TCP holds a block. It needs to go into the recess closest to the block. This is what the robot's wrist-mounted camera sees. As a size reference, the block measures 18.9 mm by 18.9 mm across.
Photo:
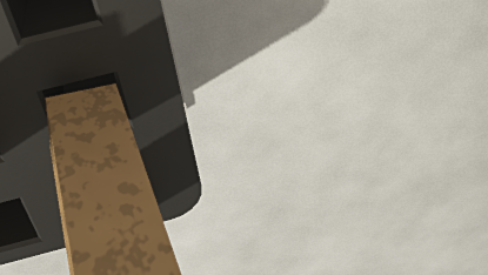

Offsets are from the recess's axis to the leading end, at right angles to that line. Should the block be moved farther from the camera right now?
Yes
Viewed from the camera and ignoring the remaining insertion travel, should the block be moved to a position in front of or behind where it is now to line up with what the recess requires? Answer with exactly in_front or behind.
behind
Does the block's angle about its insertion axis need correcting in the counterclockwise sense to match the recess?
Yes.
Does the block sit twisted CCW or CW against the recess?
It sits twisted 12° CW.
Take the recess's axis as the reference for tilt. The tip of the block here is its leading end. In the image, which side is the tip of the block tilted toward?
Left
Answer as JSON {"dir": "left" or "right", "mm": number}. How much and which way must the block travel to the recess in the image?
{"dir": "right", "mm": 1.3}
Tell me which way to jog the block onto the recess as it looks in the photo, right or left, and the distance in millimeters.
Right, 1.3 millimeters
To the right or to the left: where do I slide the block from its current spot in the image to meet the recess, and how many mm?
To the right, 1.3 mm
